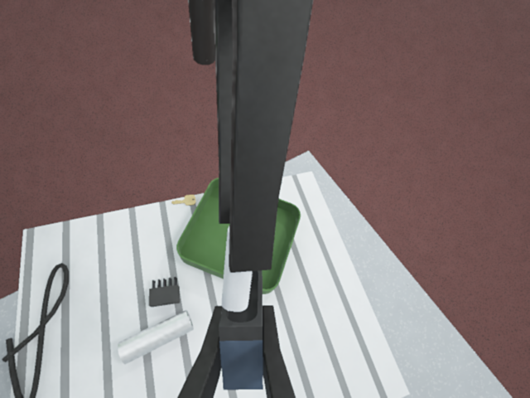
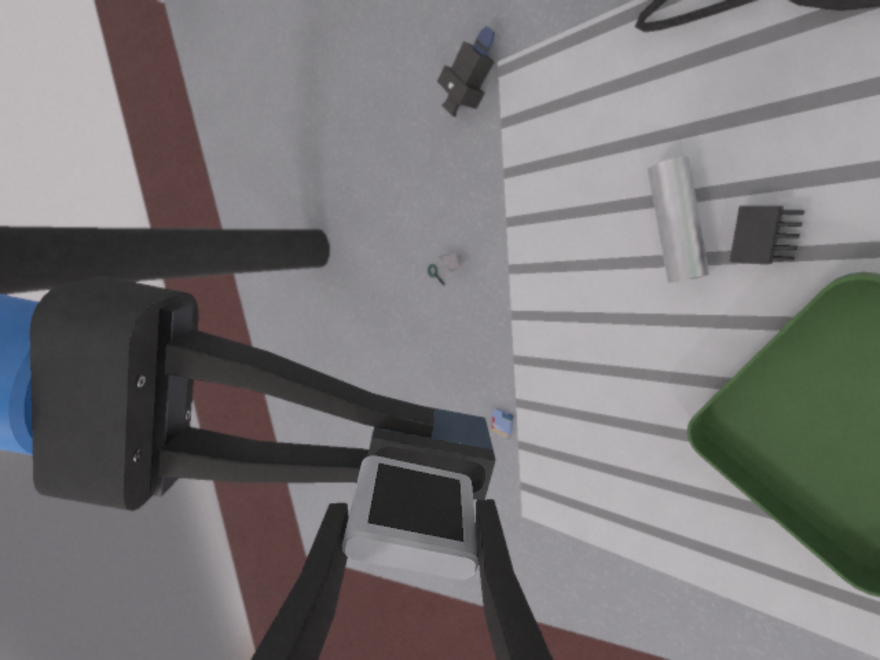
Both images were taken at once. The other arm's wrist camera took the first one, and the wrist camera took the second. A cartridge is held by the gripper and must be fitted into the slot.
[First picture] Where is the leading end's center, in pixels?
(238, 284)
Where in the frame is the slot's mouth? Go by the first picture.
(243, 290)
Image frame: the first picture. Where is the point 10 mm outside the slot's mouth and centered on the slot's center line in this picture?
(243, 275)
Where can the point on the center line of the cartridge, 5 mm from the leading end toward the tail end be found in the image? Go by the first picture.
(239, 276)
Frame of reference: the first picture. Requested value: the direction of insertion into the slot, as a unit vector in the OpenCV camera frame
[0.01, 0.95, 0.31]
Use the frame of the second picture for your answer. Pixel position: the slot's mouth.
(429, 470)
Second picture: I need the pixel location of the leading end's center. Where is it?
(416, 475)
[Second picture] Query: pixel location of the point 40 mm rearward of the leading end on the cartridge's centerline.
(410, 557)
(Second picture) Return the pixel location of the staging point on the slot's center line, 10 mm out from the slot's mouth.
(429, 484)
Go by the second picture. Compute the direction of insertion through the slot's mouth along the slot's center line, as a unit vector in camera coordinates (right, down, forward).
[-0.02, -0.26, 0.96]
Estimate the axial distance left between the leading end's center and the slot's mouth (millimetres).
8.3 mm
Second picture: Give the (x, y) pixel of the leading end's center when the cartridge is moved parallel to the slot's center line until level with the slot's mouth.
(417, 464)
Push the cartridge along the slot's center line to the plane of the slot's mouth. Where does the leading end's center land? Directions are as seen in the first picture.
(239, 297)
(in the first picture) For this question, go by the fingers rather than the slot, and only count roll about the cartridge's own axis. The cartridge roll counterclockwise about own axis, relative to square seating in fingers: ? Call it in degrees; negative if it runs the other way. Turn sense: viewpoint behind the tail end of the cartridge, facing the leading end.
-16
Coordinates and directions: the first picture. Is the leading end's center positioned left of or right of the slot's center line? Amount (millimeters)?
left, 2.6 mm
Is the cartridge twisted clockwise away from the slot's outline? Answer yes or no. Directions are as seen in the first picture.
Yes
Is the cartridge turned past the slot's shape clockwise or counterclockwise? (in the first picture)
clockwise
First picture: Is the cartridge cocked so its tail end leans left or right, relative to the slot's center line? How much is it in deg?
right, 7 degrees
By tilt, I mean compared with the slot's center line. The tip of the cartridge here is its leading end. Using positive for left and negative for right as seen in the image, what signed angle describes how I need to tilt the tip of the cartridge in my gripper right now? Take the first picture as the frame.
-7°
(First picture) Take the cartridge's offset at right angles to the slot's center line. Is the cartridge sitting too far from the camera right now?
No
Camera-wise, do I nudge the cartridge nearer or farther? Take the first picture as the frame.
farther
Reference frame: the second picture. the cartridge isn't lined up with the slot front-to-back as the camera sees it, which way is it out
forward, toward the camera
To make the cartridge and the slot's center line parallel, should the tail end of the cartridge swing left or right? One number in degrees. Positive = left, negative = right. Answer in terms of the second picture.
-1
